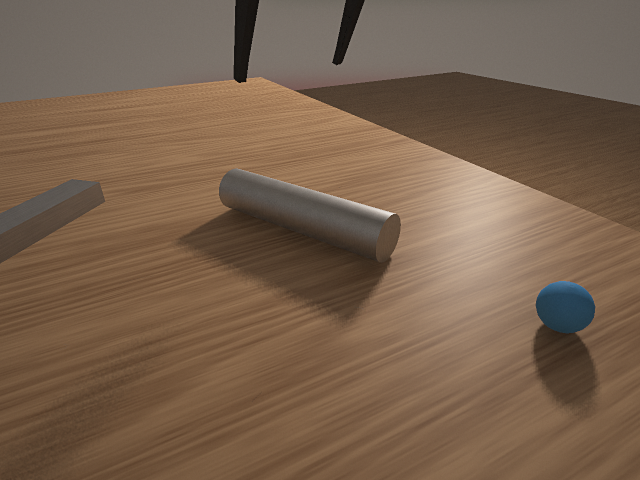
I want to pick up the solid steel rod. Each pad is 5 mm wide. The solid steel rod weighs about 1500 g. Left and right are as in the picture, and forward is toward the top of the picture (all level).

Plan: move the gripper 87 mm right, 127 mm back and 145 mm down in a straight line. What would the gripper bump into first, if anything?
The table
